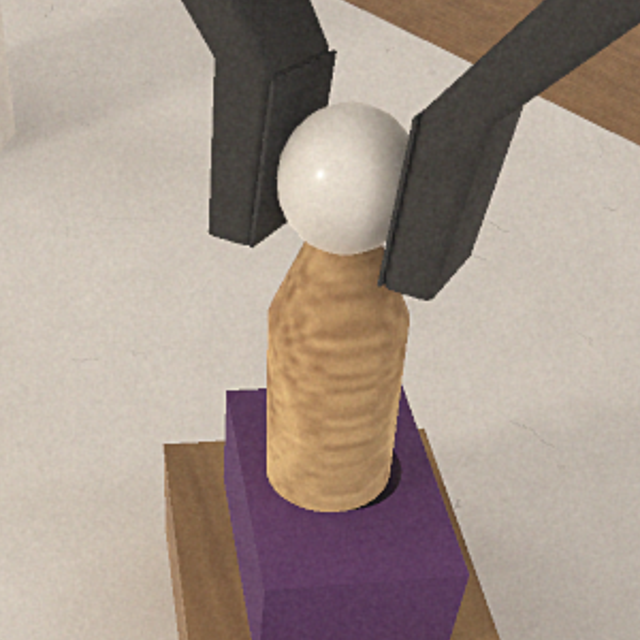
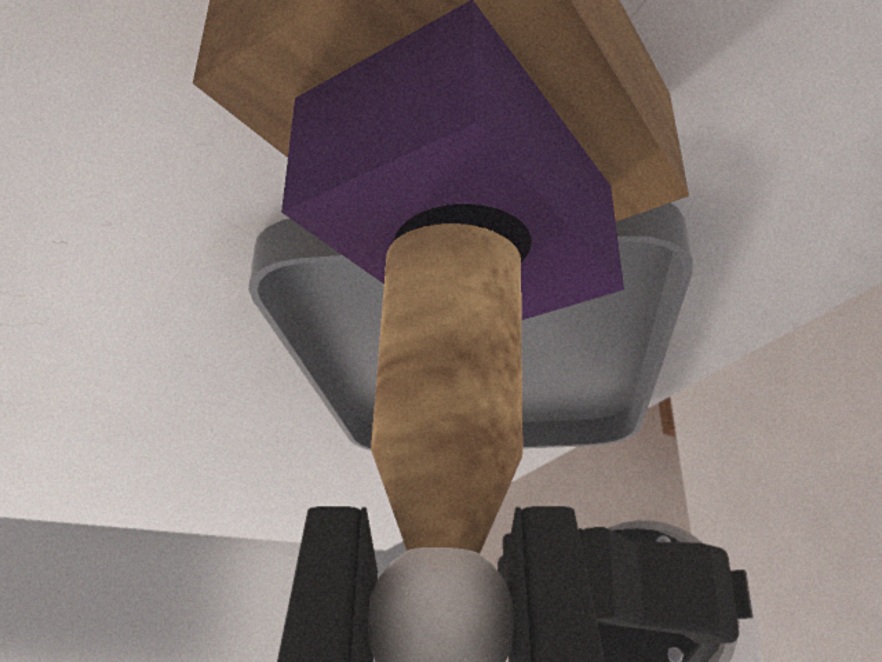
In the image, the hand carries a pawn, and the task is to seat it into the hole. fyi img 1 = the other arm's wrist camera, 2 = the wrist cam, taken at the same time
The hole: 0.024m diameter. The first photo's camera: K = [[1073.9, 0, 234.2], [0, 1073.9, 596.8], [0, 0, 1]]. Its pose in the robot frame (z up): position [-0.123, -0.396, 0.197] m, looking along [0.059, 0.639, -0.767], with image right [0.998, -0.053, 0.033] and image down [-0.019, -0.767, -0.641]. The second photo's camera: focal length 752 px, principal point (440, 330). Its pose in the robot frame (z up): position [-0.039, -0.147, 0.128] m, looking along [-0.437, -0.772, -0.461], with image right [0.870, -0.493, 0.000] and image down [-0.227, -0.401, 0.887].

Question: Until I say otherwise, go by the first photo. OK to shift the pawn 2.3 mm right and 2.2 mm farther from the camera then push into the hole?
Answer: Not yet. Swing the pawn's back end 3 degrees right, pivoting on its leading end. Then make that move, and push it straight in.
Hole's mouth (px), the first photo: (340, 466)
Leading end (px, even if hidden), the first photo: (327, 469)
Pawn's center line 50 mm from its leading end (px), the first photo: (343, 238)
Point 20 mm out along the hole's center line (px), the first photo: (352, 384)
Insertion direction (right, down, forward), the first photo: [-0.03, 0.64, 0.77]
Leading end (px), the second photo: (453, 259)
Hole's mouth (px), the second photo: (462, 245)
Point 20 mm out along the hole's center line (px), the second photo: (464, 349)
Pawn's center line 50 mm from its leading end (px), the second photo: (443, 549)
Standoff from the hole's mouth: 0.9 mm
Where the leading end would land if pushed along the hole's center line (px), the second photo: (453, 254)
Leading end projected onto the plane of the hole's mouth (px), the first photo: (327, 472)
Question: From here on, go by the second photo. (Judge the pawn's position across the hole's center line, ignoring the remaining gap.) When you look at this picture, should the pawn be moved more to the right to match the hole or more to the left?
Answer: right
